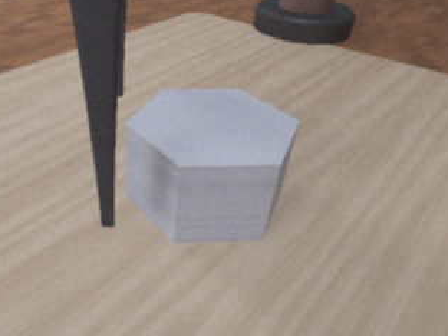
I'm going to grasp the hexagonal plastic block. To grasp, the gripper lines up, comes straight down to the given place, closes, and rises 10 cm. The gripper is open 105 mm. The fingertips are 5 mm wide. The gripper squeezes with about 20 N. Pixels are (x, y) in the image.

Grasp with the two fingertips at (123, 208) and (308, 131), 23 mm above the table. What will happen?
It's held firmly, and lifts cleanly.
